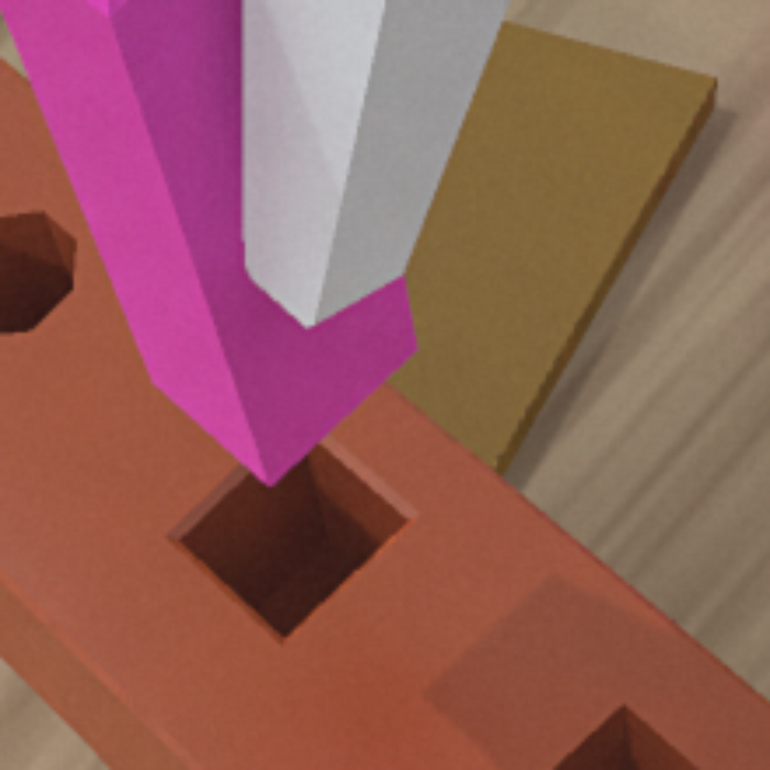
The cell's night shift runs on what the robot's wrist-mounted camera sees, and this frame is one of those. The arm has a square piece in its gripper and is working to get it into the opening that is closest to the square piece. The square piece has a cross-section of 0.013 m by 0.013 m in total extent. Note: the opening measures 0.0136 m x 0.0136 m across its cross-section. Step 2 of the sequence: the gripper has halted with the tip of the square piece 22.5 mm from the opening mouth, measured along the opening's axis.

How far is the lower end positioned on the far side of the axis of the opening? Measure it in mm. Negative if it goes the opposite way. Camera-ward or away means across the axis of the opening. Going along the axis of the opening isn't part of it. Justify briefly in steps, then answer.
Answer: Lower end at (284, 373), opening at (290, 525)
Gap along the axis ≈ 22.5 mm
Pushed straight in, it lands at (333, 563)
Its miss has a component of 51.4 px nearer to the camera
Scale that way ≈ 10.88 px/mm
Offset = 51.4 / 10.88 = 4.7 mm
=> -4.7

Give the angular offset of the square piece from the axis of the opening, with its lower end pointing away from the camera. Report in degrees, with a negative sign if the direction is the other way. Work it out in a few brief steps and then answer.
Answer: If it were straight, the square piece would be seen about 39° from end-on
It's seen about 42° from end-on
Its back end leans 42 - 39 = 3° further from the camera, so its lower end points nearer to the camera
=> -3

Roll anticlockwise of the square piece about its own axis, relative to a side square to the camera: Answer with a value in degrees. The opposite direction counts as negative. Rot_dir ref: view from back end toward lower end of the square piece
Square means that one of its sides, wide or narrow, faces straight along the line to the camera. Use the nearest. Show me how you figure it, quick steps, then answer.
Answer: Across its lower end, its midline runs from (219, 433) to (349, 313)
Square to the camera, that would run from (203, 407) to (366, 338)
So it's rolled about 26° anticlockwise
=> 26
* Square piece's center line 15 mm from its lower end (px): (229, 192)
